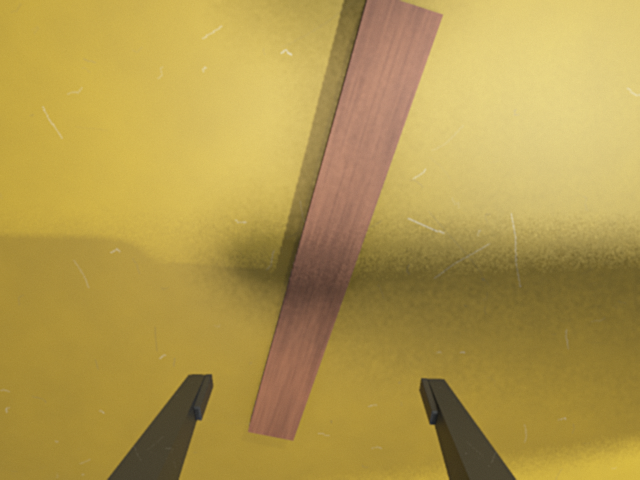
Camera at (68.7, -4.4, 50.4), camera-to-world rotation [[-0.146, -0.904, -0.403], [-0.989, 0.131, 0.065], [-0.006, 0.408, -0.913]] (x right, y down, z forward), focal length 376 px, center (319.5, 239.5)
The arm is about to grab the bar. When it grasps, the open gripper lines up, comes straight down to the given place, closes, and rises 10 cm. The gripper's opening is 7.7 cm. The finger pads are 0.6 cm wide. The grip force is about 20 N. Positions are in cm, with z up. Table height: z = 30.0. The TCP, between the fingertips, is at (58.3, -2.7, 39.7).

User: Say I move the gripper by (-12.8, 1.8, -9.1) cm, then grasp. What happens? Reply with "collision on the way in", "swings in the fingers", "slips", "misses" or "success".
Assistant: collision on the way in

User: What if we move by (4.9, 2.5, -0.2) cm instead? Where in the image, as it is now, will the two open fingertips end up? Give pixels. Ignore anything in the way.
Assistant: (100, 271) and (335, 275)
